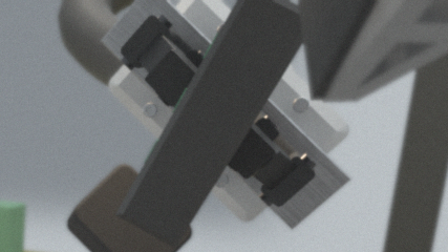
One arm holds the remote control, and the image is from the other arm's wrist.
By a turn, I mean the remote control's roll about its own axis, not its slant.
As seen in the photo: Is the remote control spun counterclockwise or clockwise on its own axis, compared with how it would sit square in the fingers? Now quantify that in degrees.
counterclockwise, 15.3°
